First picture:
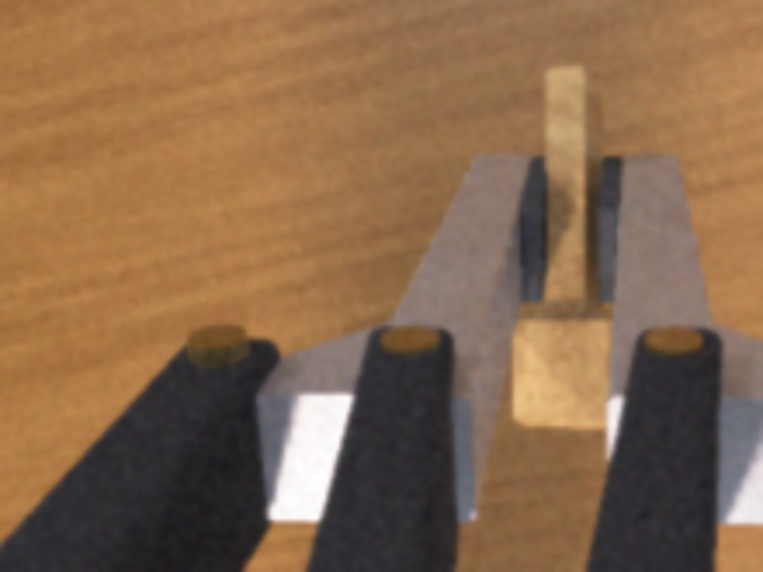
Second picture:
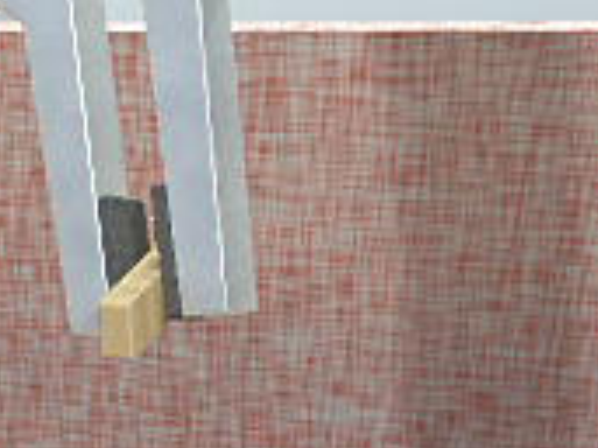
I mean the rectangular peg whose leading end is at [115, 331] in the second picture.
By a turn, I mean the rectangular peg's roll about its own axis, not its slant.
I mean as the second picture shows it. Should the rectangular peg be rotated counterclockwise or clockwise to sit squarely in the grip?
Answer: Counterclockwise
